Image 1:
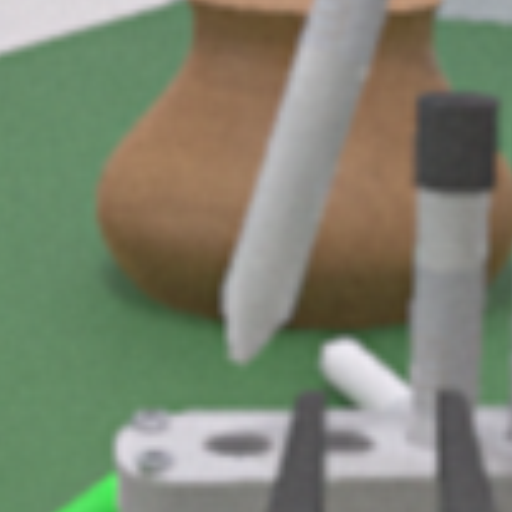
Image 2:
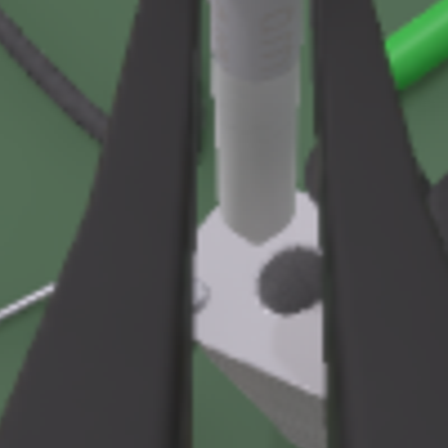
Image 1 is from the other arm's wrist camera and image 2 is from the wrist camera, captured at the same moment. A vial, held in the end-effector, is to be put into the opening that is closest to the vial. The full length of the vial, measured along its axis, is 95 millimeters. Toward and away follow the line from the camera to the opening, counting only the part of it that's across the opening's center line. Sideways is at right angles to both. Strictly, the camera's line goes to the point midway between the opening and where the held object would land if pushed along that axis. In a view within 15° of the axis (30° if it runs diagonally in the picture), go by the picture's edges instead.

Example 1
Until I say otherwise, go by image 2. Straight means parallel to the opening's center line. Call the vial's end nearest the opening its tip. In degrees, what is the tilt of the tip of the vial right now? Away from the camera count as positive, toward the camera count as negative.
+12°
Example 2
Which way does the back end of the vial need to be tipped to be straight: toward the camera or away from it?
The back end needs to be tipped away from the camera.
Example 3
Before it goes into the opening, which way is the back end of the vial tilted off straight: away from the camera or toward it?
The back end is tilted 12° toward the camera.
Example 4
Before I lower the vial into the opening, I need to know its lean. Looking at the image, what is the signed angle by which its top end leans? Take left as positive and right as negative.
-17°
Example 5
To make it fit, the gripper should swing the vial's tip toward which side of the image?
Right
